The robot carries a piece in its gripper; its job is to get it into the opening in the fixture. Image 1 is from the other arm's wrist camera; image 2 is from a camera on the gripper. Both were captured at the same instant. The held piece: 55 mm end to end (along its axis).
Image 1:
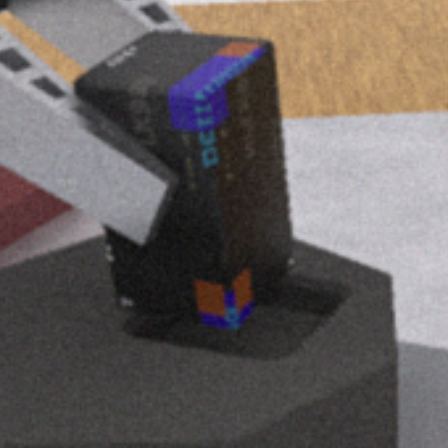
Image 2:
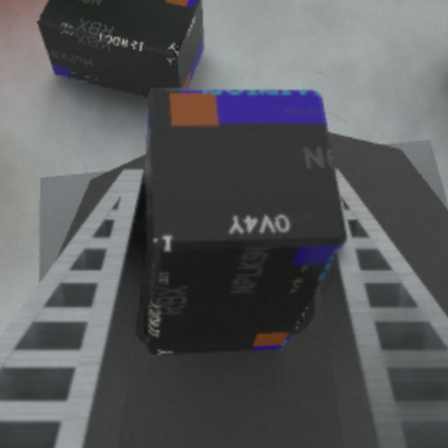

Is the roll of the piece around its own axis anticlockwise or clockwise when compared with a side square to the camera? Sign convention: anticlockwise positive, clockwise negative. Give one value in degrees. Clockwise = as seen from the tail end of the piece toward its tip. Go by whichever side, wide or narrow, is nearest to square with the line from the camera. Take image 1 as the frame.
-34
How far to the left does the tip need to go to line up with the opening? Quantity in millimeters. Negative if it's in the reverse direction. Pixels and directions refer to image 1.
-6.9
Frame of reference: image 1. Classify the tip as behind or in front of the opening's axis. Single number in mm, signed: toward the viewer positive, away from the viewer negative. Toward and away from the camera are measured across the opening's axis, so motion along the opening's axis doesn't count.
-6.3
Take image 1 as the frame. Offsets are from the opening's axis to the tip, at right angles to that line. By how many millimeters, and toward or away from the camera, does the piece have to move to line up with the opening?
6.3 mm toward the camera.
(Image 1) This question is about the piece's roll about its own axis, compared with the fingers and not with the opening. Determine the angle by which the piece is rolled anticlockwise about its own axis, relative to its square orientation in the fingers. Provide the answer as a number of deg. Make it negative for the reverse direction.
+5
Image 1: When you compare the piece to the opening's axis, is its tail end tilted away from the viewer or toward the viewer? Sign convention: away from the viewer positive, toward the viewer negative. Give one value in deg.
-6
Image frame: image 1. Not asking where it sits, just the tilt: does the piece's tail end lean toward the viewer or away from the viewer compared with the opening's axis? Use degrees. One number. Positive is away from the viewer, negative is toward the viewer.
-6
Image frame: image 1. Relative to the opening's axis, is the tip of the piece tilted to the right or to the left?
right
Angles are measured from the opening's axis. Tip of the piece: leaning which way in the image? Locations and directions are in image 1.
Right
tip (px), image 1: (208, 286)
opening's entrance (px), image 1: (240, 308)
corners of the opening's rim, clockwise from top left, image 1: (121, 330), (206, 264), (351, 286), (280, 359)
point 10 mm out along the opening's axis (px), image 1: (237, 268)
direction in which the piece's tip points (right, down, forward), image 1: [0.08, 0.81, 0.58]
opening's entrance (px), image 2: (217, 257)
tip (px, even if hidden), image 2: (212, 288)
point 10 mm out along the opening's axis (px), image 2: (217, 239)
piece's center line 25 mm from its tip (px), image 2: (224, 240)
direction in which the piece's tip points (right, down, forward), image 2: [-0.12, 0.46, 0.88]
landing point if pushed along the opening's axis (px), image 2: (213, 293)
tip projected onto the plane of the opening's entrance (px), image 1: (209, 298)
